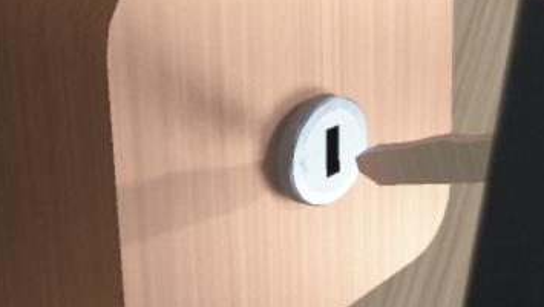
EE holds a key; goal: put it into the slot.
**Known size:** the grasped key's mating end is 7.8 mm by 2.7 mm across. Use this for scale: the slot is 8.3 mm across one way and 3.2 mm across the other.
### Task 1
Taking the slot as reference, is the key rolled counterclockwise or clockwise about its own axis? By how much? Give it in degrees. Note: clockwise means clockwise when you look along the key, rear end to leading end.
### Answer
Counterclockwise, 9°

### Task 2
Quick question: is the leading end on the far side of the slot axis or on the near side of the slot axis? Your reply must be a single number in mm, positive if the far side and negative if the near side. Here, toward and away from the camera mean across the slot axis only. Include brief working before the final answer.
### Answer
Leading end at [361, 160], slot at [332, 151]
Gap along the axis ≈ 5.9 mm
Pushed straight in, it lands at [330, 154]
Its miss has a component of 1.2 px to the near side
Scale that way ≈ 4.02 px/mm
Offset = 1.2 / 4.02 = 0.3 mm
Answer: -0.3

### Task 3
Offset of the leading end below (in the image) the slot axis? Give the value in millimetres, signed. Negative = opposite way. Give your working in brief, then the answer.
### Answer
Leading end at [361, 160], slot at [332, 151]
Gap along the axis ≈ 5.9 mm
Pushed straight in, it lands at [330, 154]
Its miss has a component of 3.2 px toward the bottom of the picture
Scale that way ≈ 6.37 px/mm
Offset = 3.2 / 6.37 = 0.5 mm
Answer: 0.5

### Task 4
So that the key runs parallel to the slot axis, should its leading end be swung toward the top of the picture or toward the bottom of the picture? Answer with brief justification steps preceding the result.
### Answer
Leading end at [361, 160]
20 mm back along its center line: [475, 156]
If it were straight, that would be at [471, 183]
The difference has a component of 27.5 px toward the top of the picture
At about 6.7 px/mm, that's 27.5 / 6.7 = 4.1 mm
Its rear end leans asin(4.1 / 20) = 12° that way, so its leading end points toward the bottom of the picture
Answer: Up

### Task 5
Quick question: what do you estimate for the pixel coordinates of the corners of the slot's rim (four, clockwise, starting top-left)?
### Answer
[325, 129], [339, 124], [339, 172], [325, 178]

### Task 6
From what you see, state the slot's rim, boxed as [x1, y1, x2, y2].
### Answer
[325, 124, 339, 178]
